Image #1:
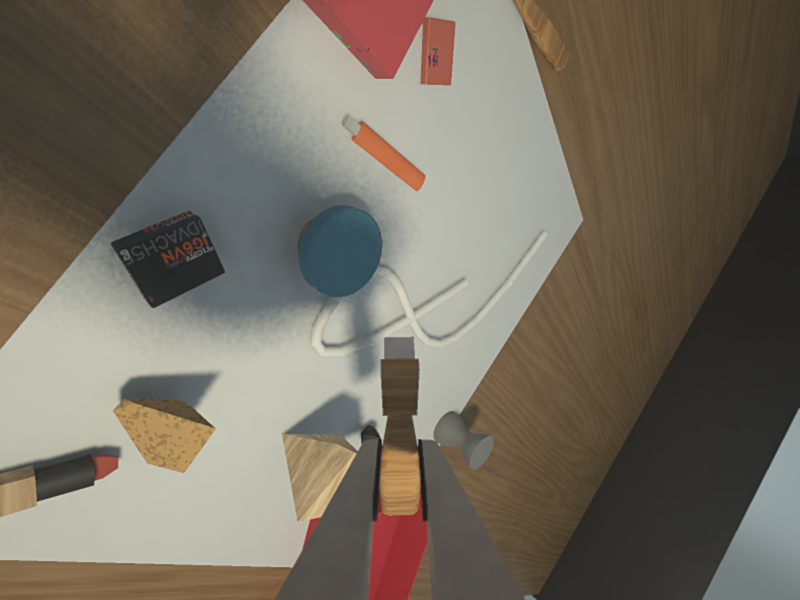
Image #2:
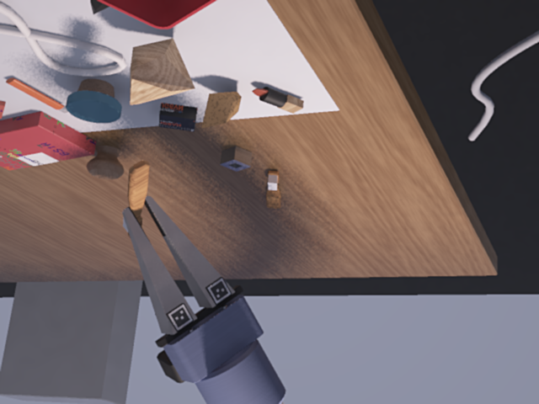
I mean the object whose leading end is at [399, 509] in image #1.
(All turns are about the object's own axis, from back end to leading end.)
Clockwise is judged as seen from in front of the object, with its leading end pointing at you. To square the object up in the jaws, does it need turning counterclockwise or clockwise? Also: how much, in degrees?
2° counterclockwise
